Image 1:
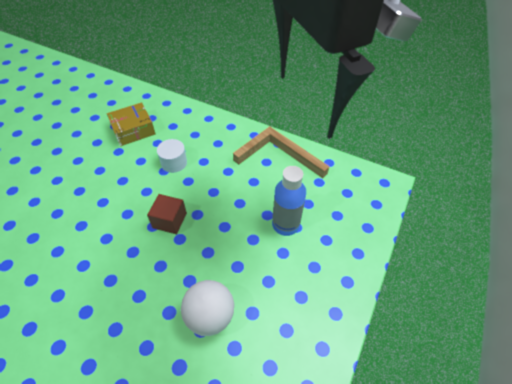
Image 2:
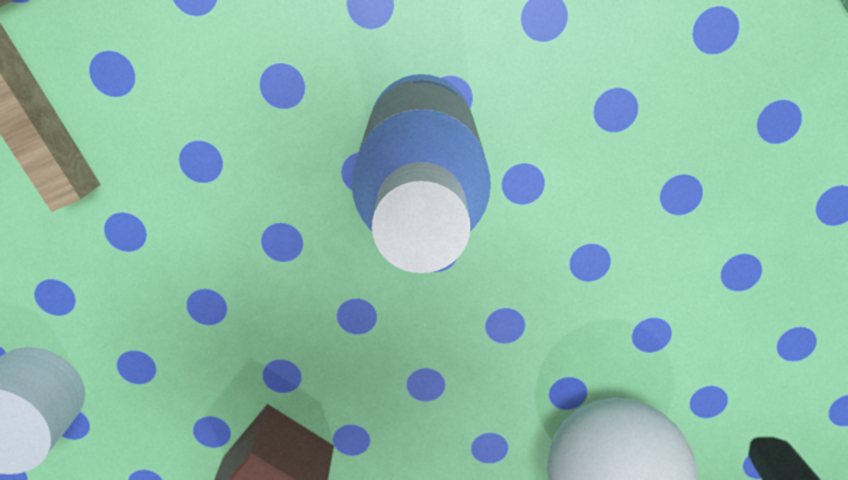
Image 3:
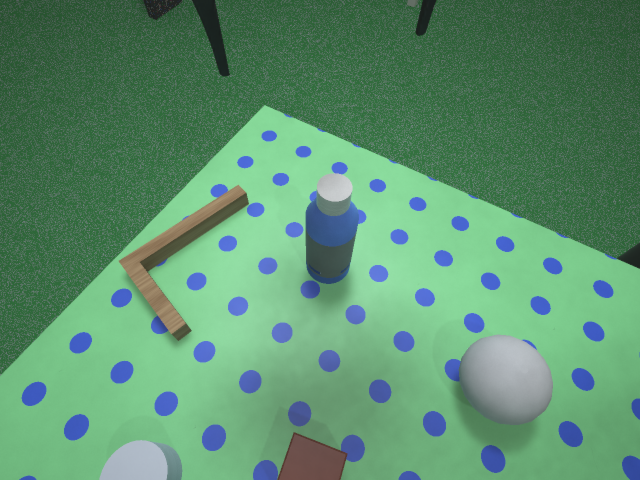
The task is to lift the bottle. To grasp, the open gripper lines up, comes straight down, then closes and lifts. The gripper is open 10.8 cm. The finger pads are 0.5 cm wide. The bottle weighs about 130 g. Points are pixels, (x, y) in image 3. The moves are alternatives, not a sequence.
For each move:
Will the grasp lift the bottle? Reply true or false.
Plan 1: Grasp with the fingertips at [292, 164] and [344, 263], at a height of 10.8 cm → false
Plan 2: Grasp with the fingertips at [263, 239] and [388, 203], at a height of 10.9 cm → false
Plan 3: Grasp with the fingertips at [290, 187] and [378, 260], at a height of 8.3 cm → true
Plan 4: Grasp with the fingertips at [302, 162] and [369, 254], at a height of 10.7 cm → true
